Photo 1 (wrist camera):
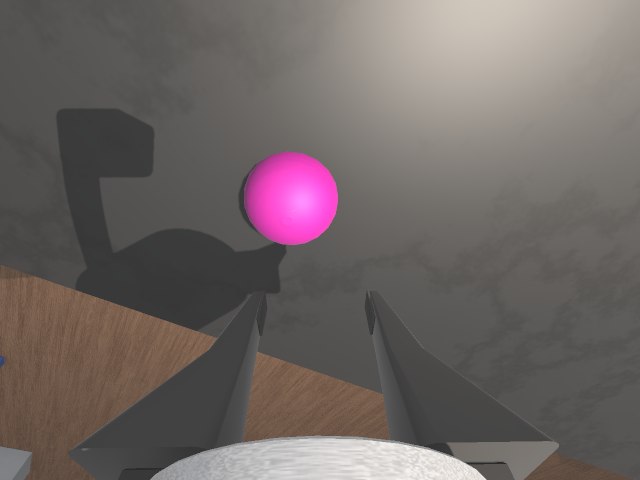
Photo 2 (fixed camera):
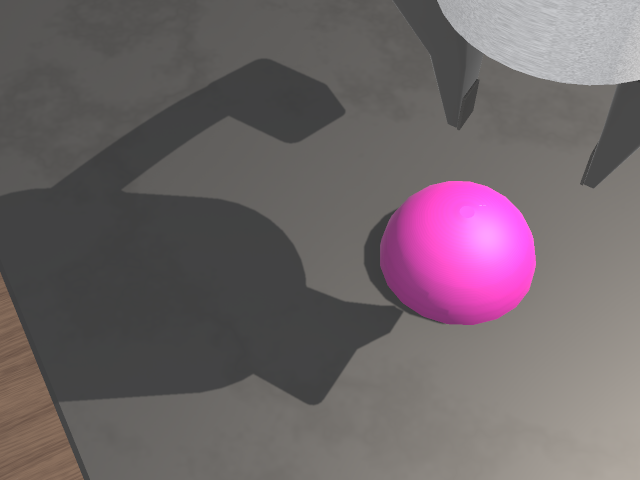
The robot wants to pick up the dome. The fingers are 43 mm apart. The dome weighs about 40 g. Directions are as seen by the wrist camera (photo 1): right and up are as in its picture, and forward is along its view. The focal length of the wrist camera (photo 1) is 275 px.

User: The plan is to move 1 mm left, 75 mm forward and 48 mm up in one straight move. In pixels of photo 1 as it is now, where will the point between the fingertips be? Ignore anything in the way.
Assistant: [315, 207]

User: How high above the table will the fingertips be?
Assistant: -1 mm

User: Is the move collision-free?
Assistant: No.

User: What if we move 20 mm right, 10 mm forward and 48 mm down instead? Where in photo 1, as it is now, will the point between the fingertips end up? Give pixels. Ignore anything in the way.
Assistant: [359, 396]

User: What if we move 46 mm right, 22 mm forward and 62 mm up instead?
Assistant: [406, 169]

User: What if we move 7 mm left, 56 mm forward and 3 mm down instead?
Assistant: [306, 284]

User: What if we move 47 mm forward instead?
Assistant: [317, 282]

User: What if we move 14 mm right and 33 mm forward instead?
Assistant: [342, 286]

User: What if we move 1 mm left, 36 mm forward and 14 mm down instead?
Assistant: [315, 309]

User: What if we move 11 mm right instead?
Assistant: [341, 298]

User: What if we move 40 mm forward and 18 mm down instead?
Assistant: [317, 314]
